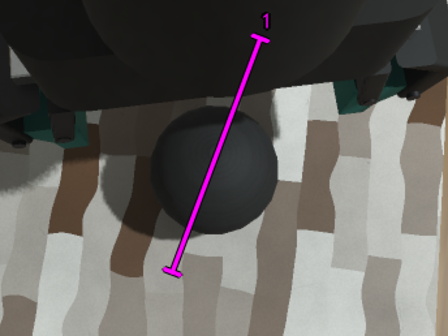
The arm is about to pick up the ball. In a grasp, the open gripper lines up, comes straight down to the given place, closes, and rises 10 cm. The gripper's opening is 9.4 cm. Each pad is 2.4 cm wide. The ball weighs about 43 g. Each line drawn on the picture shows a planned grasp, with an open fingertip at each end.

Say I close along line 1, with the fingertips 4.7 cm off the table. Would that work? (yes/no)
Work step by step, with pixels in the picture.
Open fingertips: (172, 272) and (260, 38)
Way in: clear.
The fingers overlap it by 0.5 cm from their tips.
They meet a corner or a slope.
That's too steep for friction to hold.
Answer: no
